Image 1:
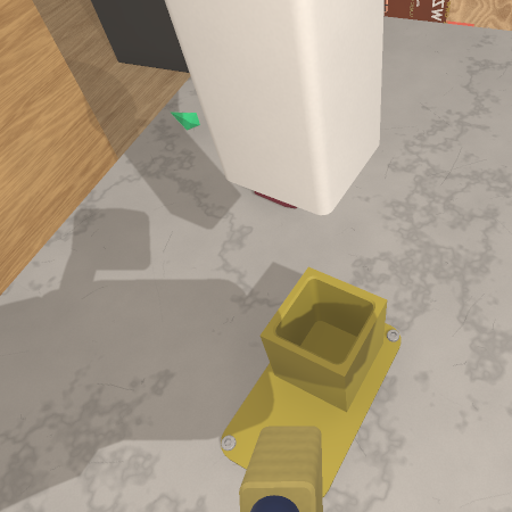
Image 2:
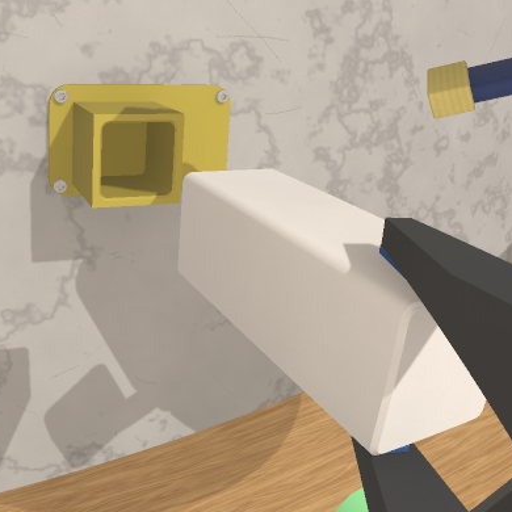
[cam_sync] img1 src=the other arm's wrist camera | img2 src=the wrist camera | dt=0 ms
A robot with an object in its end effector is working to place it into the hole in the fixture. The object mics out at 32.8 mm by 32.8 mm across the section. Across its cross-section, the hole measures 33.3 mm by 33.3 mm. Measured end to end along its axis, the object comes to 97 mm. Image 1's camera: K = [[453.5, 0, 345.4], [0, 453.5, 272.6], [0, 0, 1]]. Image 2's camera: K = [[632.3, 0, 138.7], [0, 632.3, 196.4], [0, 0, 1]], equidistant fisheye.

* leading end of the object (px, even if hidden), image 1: [304, 161]
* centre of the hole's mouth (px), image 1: [325, 317]
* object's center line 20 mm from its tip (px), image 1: [295, 98]
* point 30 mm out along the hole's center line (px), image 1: [320, 277]
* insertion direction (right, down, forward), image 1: [0.02, 0.58, 0.81]
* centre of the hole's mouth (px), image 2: [138, 160]
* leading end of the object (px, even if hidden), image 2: [227, 220]
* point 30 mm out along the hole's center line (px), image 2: [161, 176]
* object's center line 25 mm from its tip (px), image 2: [267, 247]
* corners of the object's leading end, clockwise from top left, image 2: [185, 175], [273, 171], [264, 261], [179, 271]
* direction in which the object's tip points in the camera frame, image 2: [-0.33, -0.27, 0.91]
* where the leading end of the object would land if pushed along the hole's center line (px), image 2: [140, 160]
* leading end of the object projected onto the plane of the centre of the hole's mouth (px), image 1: [323, 319]
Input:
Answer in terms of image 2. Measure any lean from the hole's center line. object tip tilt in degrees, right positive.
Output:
-2
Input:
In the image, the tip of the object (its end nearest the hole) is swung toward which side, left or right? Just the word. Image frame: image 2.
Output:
left
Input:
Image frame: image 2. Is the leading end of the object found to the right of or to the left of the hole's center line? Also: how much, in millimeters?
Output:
1.0 mm right
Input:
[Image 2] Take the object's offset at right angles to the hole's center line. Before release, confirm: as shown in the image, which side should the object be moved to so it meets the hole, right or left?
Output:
Left
